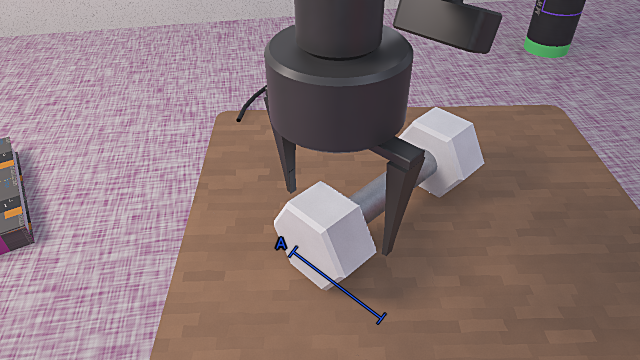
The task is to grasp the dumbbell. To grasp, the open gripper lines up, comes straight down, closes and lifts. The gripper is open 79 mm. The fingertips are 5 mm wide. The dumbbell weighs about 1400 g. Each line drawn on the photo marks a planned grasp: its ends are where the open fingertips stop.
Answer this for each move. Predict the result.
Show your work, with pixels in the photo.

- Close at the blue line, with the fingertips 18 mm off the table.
Open fingertips: [292, 251] and [381, 318]
Way in: a finger hits the dumbbell at [292, 207].
Answer: A finger hits the dumbbell on the way in.
